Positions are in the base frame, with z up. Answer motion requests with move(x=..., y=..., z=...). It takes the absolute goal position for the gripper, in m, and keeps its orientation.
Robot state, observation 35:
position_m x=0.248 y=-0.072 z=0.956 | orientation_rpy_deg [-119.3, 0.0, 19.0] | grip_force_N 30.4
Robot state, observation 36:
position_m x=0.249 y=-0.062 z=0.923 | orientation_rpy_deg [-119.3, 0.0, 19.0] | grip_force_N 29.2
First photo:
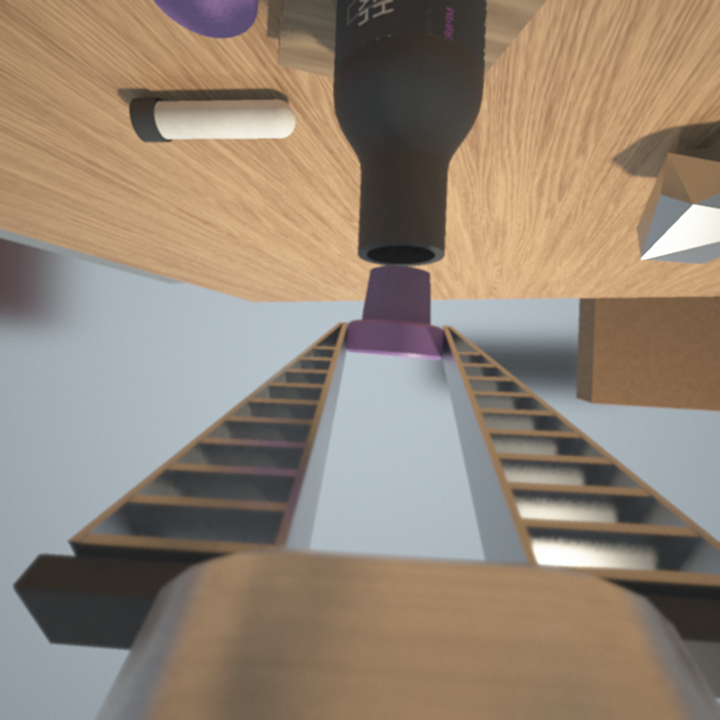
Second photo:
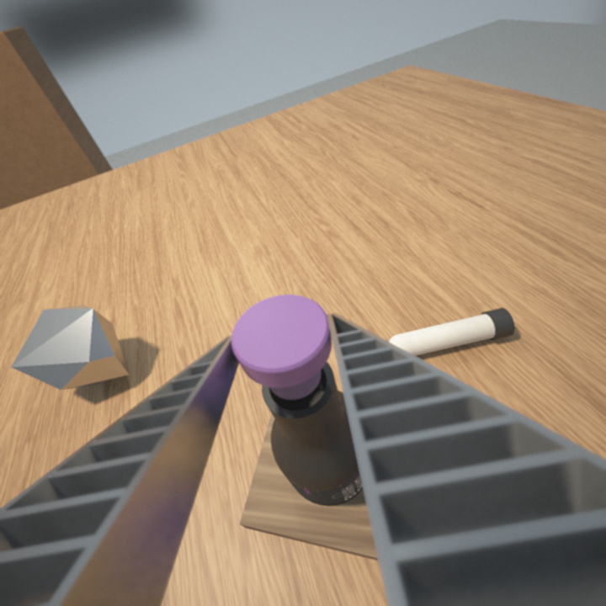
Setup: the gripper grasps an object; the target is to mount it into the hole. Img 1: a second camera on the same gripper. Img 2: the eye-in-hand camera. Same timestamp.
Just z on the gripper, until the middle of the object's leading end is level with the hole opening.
move(x=0.249, y=-0.062, z=0.916)
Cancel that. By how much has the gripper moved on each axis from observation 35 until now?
x=0.001 y=0.010 z=-0.033
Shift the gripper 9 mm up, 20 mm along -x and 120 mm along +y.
move(x=0.229, y=0.058, z=0.932)
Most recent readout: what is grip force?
29.2 N
